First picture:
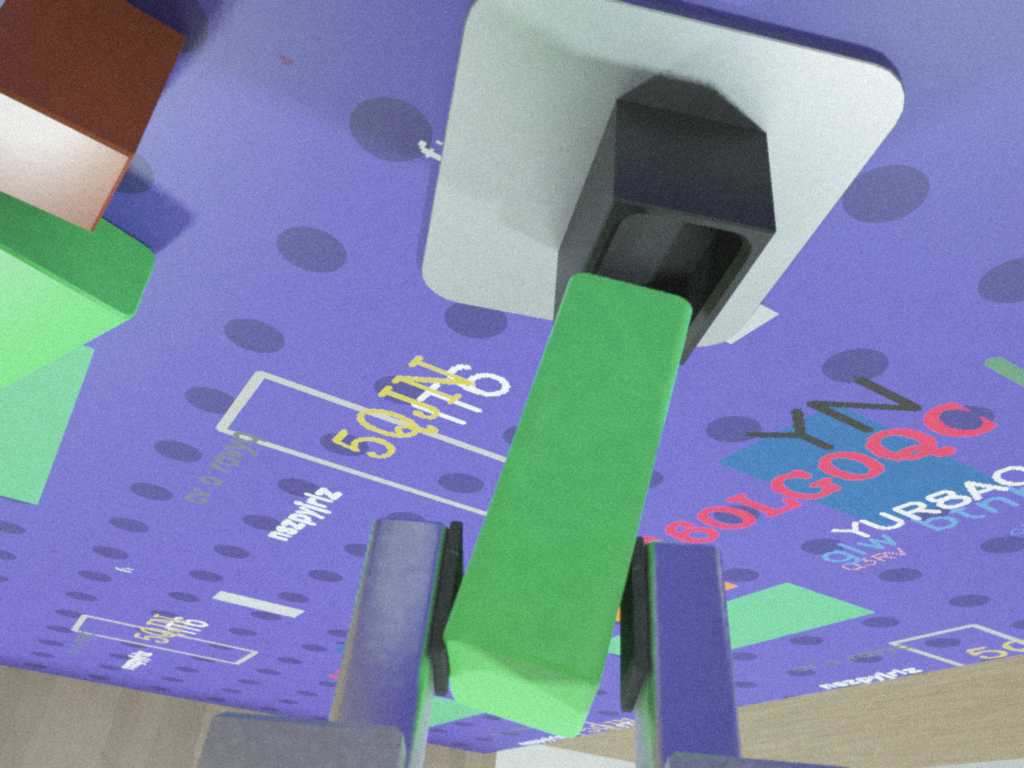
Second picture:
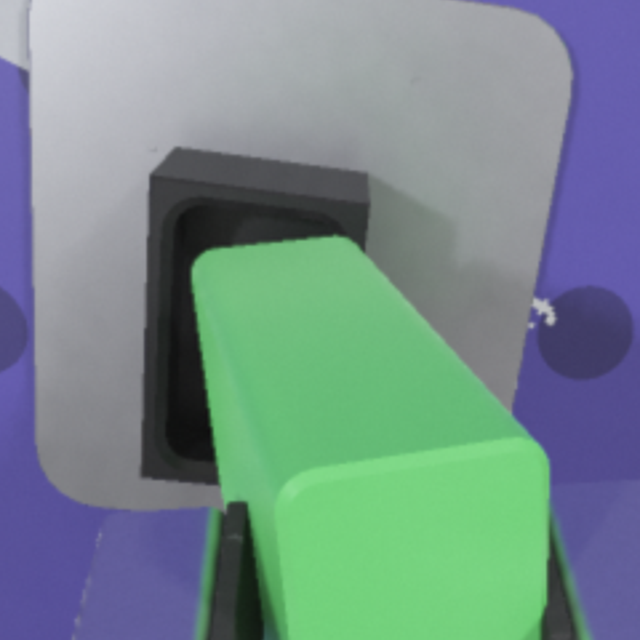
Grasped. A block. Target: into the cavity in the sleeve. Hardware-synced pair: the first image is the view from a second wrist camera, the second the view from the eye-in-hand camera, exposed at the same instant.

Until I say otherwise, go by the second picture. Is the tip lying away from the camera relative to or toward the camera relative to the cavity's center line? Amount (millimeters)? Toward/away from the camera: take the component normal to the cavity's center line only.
Toward, 1.5 mm
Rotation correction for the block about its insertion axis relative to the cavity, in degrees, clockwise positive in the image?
+10
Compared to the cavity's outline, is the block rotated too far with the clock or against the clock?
against
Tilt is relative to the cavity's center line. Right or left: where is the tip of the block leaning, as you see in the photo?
left
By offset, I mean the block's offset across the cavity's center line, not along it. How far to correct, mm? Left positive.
5.6 mm
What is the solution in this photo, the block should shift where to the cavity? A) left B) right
A
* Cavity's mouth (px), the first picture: [652, 293]
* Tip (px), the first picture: [619, 345]
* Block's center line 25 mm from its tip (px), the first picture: [582, 468]
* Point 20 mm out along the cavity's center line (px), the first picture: [652, 388]
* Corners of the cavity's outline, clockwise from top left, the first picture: [626, 215], [750, 241], [674, 356], [570, 336]
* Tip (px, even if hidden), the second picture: [288, 378]
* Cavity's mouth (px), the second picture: [249, 349]
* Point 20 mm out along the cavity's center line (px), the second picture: [235, 403]
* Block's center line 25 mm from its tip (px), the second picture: [329, 463]
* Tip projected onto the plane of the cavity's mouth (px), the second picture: [293, 347]
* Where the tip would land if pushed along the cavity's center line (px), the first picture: [620, 290]
